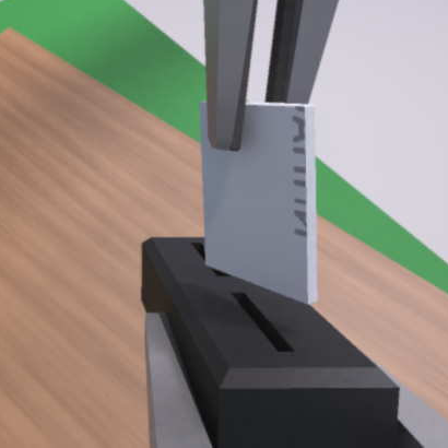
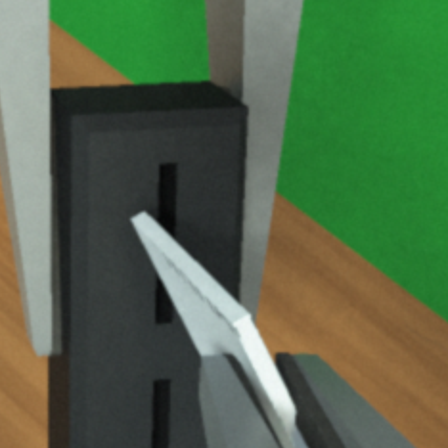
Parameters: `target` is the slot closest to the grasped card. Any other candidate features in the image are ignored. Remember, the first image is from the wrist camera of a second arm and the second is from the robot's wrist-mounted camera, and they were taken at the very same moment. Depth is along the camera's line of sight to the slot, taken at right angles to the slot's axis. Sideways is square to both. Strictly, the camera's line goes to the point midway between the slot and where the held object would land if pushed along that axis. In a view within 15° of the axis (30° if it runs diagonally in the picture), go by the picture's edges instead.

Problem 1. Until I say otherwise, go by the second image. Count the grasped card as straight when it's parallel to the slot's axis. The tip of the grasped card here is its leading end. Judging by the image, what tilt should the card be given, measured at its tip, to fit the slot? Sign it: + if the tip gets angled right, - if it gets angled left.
3.5°

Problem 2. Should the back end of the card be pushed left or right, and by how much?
Left, 3.5°

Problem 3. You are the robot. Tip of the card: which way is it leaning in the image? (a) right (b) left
b

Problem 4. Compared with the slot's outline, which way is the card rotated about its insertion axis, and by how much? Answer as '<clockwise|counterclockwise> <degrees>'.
counterclockwise 26.7

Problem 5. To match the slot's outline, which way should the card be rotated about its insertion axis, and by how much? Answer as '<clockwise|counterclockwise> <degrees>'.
clockwise 26.7

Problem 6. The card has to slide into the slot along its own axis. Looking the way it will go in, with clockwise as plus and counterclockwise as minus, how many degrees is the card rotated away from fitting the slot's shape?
-26.7°

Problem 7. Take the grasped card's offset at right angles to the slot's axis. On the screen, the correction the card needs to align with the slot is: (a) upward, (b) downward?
(a) upward

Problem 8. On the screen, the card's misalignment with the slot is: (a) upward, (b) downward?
(b) downward

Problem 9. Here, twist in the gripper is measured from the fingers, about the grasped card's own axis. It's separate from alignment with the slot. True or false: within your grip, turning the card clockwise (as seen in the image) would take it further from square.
False

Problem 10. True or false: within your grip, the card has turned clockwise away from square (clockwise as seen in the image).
False
